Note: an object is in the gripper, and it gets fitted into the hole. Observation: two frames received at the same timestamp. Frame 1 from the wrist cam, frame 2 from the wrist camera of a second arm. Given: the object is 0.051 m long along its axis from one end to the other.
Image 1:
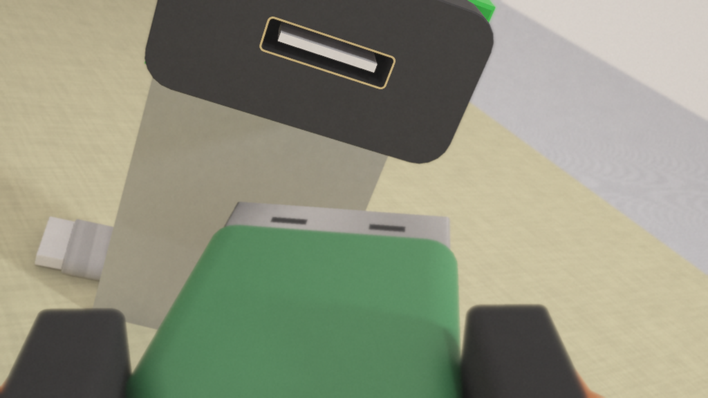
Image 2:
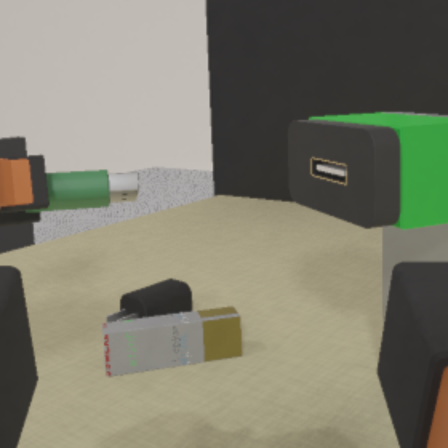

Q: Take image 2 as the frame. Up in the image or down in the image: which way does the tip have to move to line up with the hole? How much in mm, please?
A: 1 mm down
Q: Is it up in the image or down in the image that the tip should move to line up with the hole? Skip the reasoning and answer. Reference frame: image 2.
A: down
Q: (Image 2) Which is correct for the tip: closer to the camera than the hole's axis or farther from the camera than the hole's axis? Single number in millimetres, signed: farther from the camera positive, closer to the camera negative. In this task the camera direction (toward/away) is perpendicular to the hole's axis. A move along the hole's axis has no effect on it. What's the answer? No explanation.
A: +1
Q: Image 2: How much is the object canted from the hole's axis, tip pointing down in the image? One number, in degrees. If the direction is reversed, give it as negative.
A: +2
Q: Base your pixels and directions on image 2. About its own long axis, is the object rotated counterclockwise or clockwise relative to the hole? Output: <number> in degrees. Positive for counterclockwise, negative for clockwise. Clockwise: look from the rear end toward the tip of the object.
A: +18
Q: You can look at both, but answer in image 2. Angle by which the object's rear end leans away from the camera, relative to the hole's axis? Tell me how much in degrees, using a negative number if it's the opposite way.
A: +10
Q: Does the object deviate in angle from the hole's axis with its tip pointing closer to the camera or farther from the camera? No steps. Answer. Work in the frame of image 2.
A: closer
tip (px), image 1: (341, 231)
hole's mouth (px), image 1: (328, 53)
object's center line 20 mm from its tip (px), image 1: (324, 298)
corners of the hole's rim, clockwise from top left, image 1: (270, 17), (394, 58), (383, 88), (260, 48)
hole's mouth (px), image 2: (328, 170)
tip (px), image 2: (137, 187)
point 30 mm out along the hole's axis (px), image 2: (271, 176)
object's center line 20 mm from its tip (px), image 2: (88, 190)
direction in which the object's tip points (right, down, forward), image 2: [0.97, -0.06, 0.22]
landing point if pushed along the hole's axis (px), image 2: (326, 168)
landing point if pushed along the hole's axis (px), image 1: (324, 49)
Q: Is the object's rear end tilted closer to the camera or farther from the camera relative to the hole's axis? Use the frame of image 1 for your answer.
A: closer
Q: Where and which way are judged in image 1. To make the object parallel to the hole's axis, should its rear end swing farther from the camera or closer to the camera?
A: farther
